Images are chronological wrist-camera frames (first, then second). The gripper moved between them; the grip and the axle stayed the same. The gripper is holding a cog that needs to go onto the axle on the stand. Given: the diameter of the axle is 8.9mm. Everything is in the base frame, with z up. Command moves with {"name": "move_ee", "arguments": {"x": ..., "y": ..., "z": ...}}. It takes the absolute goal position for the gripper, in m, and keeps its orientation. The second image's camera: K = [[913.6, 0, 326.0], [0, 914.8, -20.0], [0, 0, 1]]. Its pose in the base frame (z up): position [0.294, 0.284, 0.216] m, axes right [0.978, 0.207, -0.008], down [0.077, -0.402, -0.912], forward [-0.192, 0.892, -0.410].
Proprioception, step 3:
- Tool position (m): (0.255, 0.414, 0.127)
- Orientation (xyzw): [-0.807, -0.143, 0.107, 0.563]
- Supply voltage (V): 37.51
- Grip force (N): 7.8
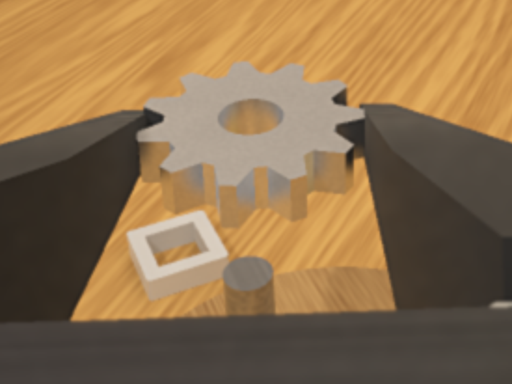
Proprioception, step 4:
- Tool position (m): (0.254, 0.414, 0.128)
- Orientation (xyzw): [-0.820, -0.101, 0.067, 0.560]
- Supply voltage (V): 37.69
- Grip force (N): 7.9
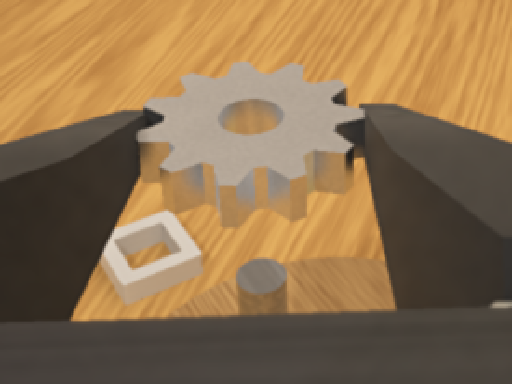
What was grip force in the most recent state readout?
7.9 N
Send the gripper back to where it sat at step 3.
{"name": "move_ee", "arguments": {"x": 0.255, "y": 0.414, "z": 0.127}}
